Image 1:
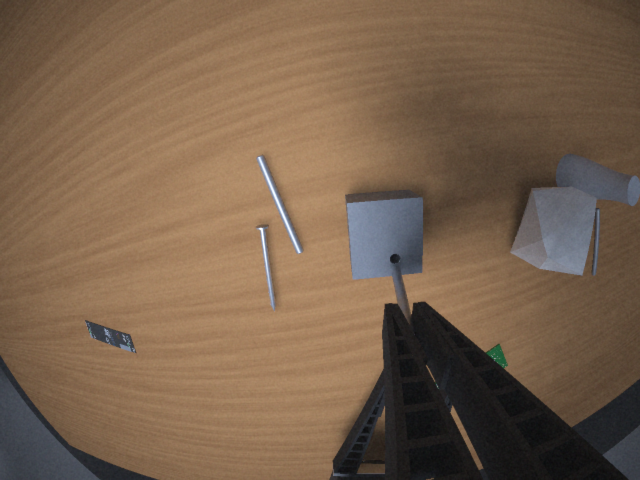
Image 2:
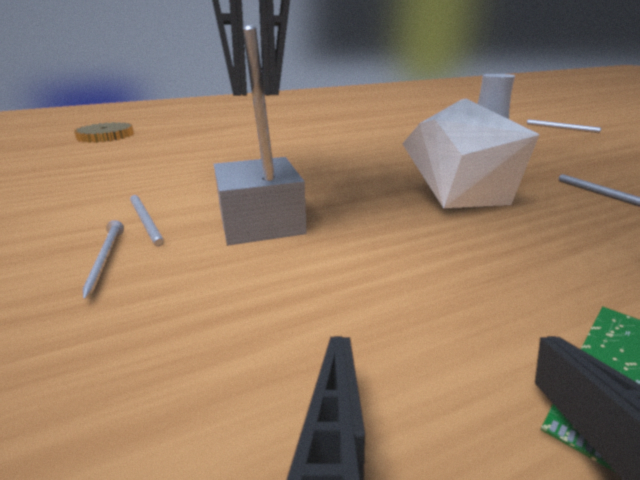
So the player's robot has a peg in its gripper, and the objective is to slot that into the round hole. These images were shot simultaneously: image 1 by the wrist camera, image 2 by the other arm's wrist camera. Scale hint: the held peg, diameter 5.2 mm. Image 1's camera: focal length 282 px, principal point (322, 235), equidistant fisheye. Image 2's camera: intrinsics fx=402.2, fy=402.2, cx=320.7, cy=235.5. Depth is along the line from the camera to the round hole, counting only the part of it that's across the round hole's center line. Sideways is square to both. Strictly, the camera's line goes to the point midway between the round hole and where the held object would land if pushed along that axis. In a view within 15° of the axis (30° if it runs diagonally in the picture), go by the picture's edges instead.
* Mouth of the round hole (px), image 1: (395, 258)
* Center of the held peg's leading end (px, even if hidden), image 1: (395, 269)
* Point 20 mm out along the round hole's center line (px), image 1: (403, 274)
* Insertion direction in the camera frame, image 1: [0.04, -0.30, 0.95]
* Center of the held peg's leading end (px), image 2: (269, 179)
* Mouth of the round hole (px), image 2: (267, 178)
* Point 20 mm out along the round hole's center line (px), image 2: (264, 136)
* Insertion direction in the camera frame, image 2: [0.01, 0.89, 0.46]
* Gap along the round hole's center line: 0.13 cm
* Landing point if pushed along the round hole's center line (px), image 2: (269, 181)
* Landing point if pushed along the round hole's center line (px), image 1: (395, 268)
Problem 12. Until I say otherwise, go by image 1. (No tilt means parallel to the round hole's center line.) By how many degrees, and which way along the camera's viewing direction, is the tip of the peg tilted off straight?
6° toward the camera
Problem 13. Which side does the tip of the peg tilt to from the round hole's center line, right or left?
Right
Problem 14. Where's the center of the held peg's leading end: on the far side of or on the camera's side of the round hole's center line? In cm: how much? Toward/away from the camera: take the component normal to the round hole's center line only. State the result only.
0.50 cm to the far side
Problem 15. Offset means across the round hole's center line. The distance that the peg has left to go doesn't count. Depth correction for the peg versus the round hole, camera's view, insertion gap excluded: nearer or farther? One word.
nearer
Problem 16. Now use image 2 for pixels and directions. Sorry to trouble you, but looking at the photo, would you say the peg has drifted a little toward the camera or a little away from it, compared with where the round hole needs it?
toward
